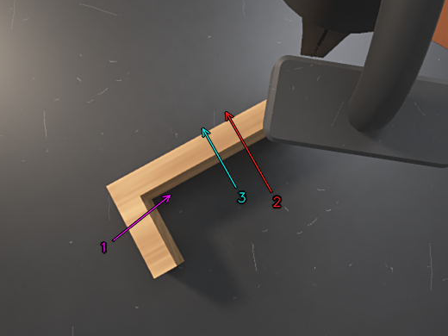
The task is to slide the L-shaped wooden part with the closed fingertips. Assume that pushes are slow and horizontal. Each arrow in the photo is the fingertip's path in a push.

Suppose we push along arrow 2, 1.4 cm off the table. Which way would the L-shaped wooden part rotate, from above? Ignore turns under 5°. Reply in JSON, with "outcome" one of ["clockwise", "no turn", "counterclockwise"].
{"outcome": "counterclockwise"}
